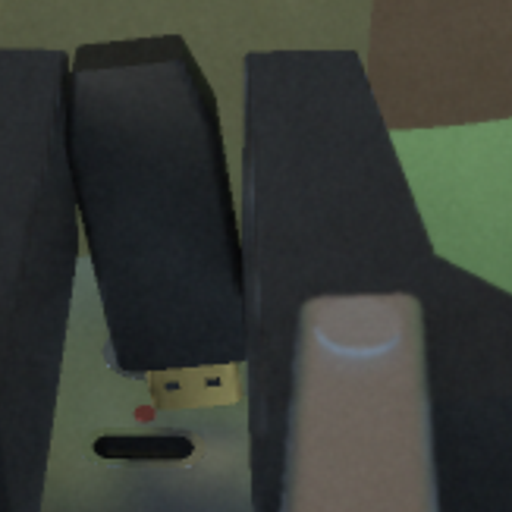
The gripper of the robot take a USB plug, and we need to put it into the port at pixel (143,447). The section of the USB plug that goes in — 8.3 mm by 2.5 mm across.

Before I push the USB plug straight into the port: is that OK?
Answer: No. Tilt the USB plug's rear end 8° to the right, pivoting on its leading end. Move the USB plug 5.0 mm to the left and 4.3 mm nearer to the camera. Then slide it straight in.
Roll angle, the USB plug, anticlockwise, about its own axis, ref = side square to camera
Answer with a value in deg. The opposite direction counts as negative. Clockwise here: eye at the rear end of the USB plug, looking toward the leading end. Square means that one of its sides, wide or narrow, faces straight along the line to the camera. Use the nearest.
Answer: -8
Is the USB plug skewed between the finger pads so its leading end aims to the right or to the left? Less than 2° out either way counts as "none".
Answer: Right
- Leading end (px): x=198, y=400
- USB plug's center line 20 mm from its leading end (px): x=163, y=234
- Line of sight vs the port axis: 45°
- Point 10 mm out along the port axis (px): x=140, y=369
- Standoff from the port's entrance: 2.0 mm
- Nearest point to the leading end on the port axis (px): x=142, y=432
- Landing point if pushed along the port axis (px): x=198, y=415
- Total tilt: 8°
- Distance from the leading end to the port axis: 6.6 mm
